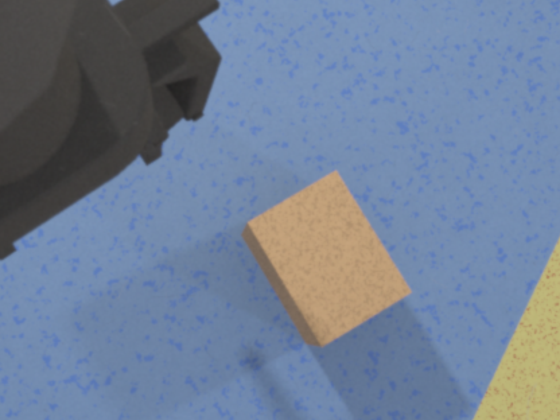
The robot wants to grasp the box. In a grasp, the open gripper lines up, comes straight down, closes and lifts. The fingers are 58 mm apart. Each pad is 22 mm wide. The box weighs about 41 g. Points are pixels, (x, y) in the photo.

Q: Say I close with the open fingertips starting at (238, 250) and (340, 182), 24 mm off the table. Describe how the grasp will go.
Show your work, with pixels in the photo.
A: Way in: clear.
The fingers overlap it by 36 mm from their tips.
Width at the pads: 45 mm
Once gripped, the pads press on it head-on.
Weight: about 41 g
Center of mass: (320, 261), 26 mm horizontally from the middle of where it's gripped
The pads can hold that.
Answer: It's held firmly, and lifts cleanly.
